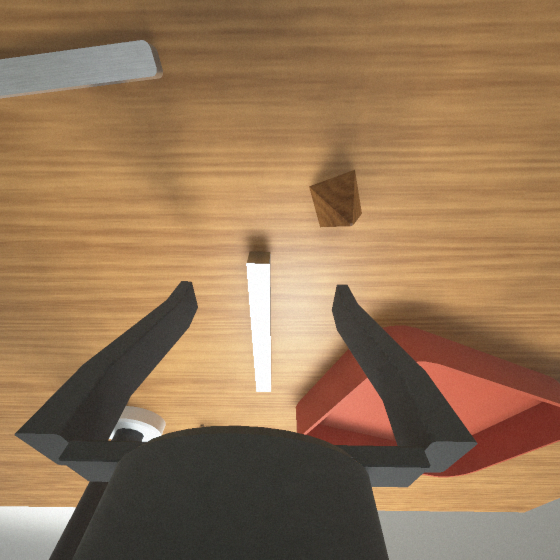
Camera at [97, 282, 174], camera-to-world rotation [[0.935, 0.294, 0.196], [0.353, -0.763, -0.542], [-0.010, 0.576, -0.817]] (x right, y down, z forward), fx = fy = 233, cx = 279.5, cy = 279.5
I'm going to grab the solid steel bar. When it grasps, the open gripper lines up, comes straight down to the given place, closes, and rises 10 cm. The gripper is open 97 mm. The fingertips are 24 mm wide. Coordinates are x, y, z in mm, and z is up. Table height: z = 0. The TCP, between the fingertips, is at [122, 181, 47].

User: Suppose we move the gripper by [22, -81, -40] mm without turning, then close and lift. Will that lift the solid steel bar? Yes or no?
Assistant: Yes

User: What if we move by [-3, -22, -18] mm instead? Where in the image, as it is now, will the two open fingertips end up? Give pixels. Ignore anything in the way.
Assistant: [194, 299] and [314, 302]

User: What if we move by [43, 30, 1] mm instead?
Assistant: [267, 280] and [413, 283]

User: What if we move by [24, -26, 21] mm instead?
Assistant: [214, 350] and [352, 352]
